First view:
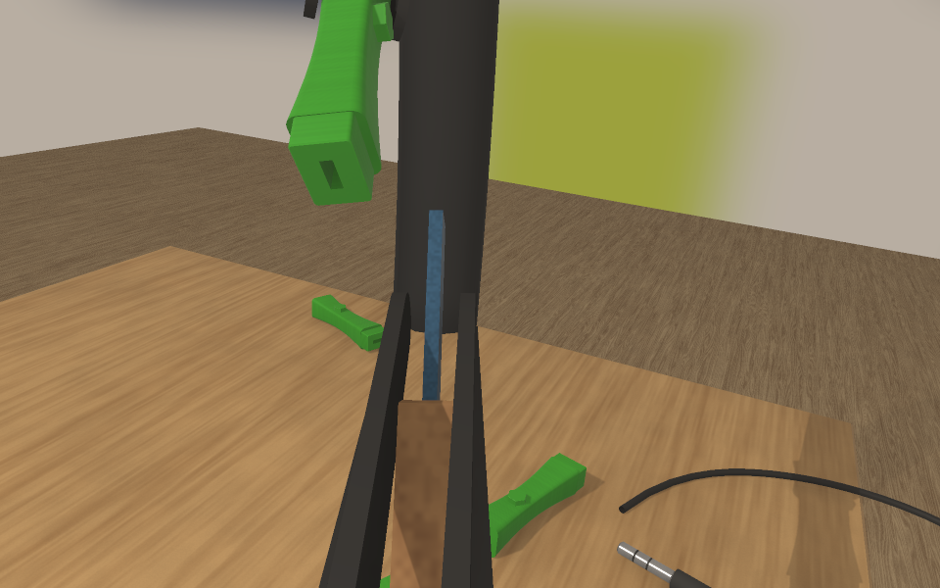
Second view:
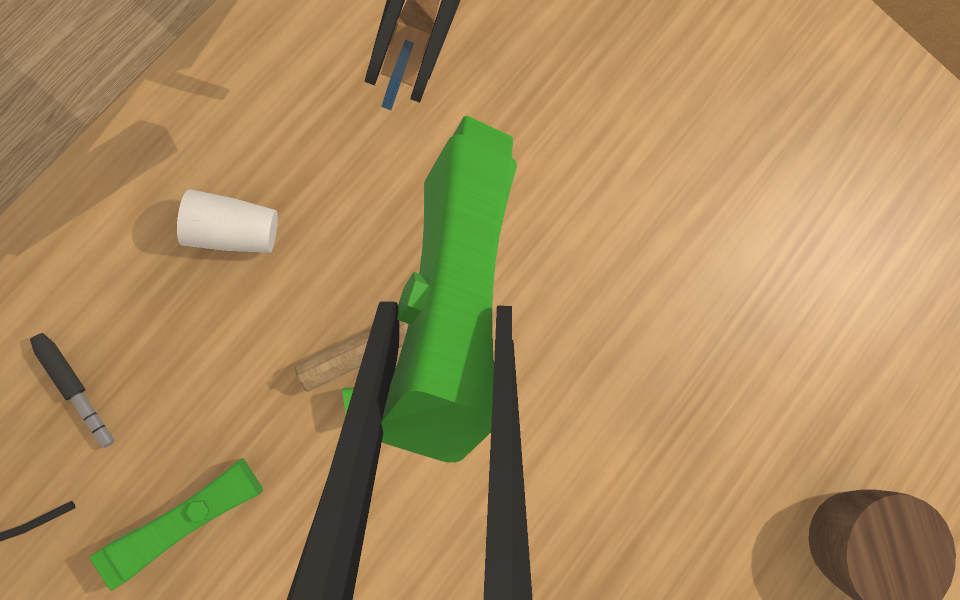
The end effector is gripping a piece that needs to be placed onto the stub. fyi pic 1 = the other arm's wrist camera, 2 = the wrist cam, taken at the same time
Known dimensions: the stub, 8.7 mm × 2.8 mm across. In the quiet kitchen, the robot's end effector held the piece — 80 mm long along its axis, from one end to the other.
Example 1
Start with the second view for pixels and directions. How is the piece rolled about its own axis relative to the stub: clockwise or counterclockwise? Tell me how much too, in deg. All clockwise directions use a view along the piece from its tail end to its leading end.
clockwise, 6°
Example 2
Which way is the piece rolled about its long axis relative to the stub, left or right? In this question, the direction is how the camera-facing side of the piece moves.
right
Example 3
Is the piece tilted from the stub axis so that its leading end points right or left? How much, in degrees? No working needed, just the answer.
right, 1°
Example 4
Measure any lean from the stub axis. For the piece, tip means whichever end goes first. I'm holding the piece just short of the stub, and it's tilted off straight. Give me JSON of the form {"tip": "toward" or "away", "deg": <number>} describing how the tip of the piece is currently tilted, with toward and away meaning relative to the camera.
{"tip": "toward", "deg": 17}
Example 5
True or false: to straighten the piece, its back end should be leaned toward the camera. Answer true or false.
true
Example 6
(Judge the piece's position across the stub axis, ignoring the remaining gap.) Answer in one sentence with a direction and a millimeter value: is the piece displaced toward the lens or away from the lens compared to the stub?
It is displaced 7 mm away from the lens.
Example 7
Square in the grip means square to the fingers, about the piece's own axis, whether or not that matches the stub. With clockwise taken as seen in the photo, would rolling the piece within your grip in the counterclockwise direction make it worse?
No
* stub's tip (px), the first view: [437, 218]
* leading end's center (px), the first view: [331, 175]
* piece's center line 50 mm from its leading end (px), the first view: [351, 31]
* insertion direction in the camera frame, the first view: [-0.02, 0.96, -0.29]
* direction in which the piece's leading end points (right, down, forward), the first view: [0.01, 0.84, -0.55]
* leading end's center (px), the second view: [472, 153]
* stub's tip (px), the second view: [391, 93]
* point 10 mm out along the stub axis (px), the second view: [386, 105]
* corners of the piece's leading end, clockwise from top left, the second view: [464, 113], [514, 136], [479, 190], [432, 169]
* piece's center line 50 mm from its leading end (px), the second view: [451, 304]
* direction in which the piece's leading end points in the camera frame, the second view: [0.08, -0.75, 0.66]
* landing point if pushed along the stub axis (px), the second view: [473, 138]
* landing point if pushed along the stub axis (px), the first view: [327, 223]
